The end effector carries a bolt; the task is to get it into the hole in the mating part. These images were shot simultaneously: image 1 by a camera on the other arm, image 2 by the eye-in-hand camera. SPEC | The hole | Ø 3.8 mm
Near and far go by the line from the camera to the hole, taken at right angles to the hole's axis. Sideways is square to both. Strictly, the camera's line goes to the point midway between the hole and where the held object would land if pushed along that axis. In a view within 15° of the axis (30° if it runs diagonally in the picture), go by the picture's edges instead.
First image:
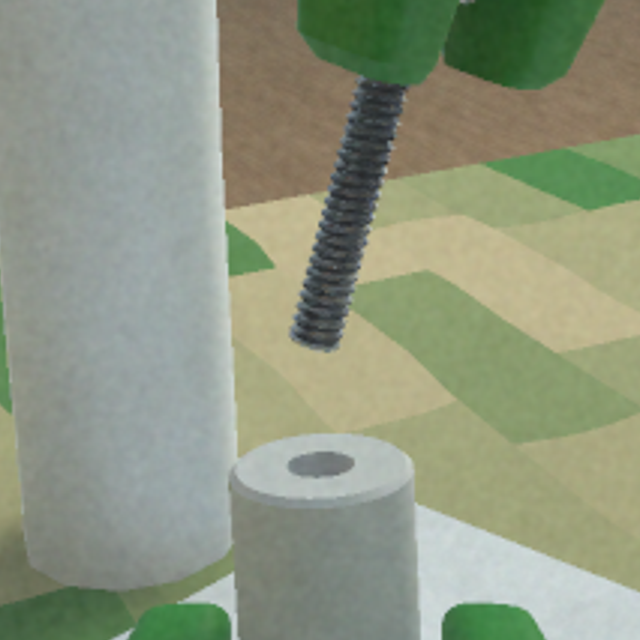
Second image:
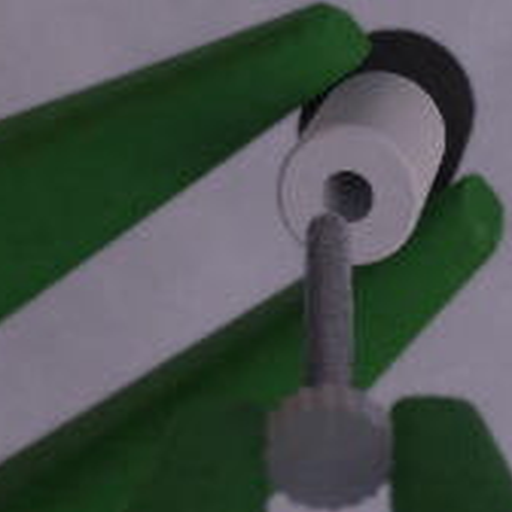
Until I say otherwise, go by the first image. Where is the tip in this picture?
[313, 342]
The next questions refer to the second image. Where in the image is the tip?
[328, 230]
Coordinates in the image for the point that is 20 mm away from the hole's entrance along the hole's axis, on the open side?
[289, 304]
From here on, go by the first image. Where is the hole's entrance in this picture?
[320, 464]
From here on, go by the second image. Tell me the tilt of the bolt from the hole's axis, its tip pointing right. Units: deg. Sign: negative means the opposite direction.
-15
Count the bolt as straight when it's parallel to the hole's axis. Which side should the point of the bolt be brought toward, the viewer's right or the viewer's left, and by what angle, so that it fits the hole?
The viewer's right, 15°
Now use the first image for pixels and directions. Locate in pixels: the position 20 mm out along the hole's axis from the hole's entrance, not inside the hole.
[302, 111]
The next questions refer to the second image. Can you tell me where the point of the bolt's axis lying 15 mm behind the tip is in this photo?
[328, 374]
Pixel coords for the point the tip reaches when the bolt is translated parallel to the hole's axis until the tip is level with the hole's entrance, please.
[346, 196]
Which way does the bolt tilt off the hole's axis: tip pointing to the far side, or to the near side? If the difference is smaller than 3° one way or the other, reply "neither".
Near side
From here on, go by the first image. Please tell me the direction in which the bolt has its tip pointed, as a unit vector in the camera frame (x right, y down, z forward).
[-0.25, 0.95, 0.18]
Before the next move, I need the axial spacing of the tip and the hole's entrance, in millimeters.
7.1
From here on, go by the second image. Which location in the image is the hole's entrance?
[347, 196]
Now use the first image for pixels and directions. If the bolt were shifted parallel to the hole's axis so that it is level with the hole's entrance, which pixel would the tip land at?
[320, 464]
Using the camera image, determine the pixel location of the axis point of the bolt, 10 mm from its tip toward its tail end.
[359, 170]
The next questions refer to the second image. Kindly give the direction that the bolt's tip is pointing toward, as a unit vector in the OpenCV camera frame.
[-0.01, -0.38, 0.93]
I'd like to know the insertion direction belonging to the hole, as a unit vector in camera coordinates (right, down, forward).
[0.17, -0.15, 0.97]
